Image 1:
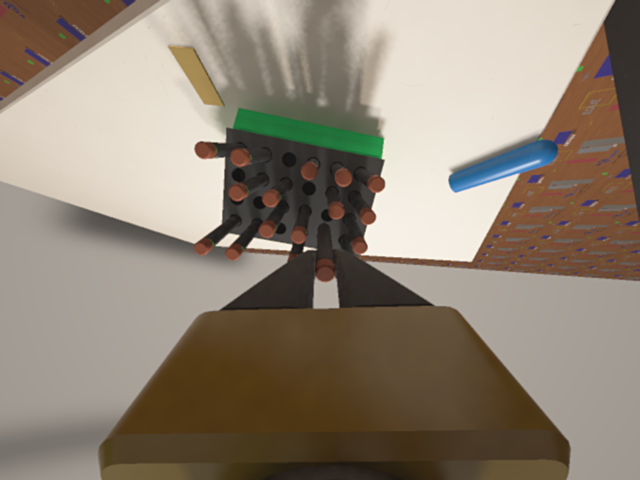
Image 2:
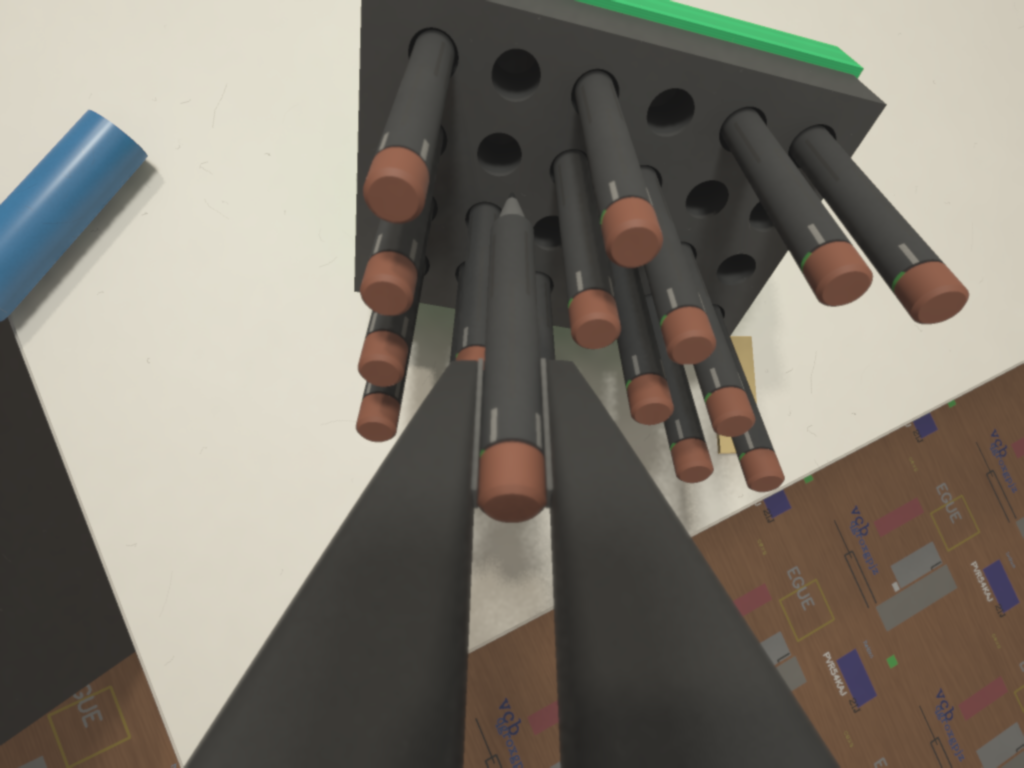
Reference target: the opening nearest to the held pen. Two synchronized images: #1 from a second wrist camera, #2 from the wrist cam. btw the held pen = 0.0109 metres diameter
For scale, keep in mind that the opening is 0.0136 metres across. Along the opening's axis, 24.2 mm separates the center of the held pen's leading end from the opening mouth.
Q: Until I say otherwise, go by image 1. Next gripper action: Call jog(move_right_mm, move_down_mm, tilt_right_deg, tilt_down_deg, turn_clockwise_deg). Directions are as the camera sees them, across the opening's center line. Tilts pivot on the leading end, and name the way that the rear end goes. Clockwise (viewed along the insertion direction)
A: jog(3.8, -0.5, 0, 0, 0)
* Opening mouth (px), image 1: x=327, y=215
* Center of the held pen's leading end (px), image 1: x=323, y=222
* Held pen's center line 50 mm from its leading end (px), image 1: x=324, y=242
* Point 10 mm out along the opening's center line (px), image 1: x=327, y=218
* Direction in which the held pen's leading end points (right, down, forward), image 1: [0.01, -0.35, 0.94]
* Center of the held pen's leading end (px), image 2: x=512, y=194
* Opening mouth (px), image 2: x=499, y=154
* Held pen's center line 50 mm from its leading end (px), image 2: x=512, y=311
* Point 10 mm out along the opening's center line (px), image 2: x=498, y=170
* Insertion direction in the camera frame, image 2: [0.00, -0.73, 0.68]
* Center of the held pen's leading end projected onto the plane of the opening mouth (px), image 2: x=512, y=153
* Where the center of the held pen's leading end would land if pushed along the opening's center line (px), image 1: x=323, y=215
